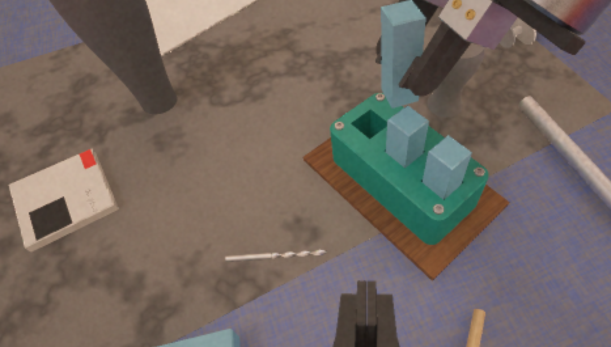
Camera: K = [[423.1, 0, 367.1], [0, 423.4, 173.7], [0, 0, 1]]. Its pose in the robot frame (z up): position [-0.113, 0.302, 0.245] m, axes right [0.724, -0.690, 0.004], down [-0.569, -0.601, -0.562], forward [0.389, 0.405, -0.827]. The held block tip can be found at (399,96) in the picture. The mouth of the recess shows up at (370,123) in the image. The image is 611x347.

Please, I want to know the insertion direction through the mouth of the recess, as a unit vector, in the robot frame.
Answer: [0.00, 0.00, -1.00]
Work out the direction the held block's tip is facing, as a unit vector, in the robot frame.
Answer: [0.00, -0.05, -1.00]
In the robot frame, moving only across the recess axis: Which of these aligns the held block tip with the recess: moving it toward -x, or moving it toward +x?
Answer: -x
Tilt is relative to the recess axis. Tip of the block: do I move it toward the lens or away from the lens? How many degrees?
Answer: Away from the lens, 2.0°
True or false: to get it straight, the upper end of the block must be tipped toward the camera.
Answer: True
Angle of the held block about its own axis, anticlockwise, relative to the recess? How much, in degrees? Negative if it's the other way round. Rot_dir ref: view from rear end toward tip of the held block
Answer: -24.0
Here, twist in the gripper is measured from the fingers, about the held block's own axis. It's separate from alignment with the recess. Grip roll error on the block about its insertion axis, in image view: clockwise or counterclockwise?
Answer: clockwise
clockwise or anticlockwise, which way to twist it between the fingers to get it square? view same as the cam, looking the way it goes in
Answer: anticlockwise
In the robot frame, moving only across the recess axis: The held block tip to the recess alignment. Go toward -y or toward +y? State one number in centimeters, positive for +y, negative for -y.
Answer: 1.28
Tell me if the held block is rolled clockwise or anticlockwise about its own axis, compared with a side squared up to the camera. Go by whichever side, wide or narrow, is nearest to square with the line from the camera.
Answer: anticlockwise
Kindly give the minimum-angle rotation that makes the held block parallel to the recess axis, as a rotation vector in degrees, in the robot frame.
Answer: [3, 0, 0]
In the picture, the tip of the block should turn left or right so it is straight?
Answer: left
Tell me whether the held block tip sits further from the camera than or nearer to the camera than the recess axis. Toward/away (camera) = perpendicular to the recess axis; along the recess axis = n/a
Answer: nearer
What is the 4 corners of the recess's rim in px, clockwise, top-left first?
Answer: (350,123), (370,109), (390,124), (369,139)
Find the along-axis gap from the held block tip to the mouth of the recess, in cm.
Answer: 2.52 cm
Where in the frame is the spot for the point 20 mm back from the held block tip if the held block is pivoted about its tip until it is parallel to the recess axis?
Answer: (402,65)
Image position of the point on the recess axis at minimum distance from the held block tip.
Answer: (370,90)
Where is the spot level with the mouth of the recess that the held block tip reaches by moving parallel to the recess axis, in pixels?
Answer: (396,129)
